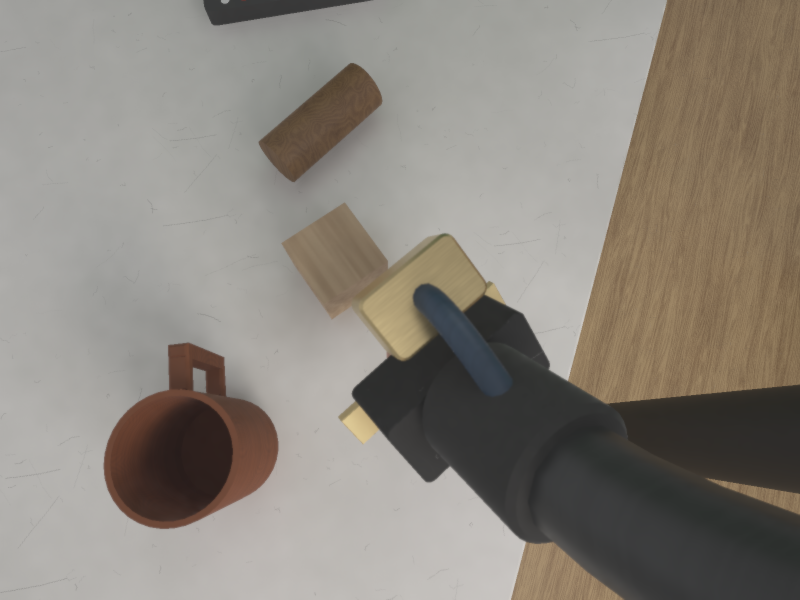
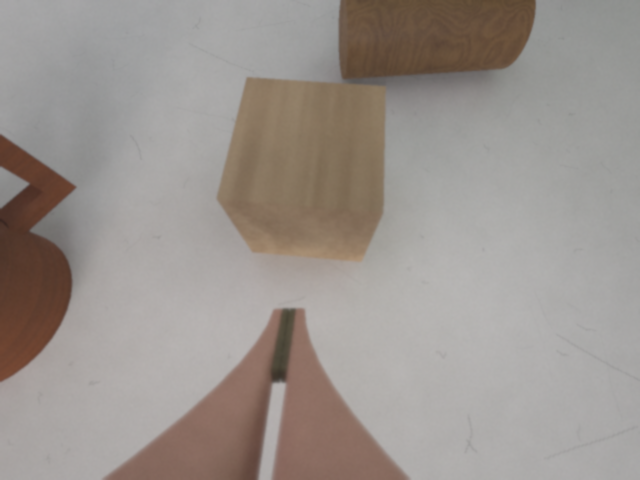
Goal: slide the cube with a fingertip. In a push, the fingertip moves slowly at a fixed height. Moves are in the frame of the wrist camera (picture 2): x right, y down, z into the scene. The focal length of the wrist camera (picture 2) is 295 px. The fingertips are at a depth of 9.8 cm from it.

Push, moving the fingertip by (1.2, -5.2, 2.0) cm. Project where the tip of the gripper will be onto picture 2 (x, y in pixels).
(325, 170)

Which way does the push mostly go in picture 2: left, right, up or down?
up

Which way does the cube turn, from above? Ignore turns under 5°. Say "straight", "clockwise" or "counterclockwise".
counterclockwise

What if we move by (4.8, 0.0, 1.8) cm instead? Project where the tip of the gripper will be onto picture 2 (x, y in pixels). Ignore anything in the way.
(415, 301)

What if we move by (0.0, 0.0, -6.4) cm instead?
(233, 448)

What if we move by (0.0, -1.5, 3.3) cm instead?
(297, 261)

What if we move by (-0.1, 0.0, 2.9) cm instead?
(295, 296)

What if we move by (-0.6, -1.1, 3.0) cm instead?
(283, 270)
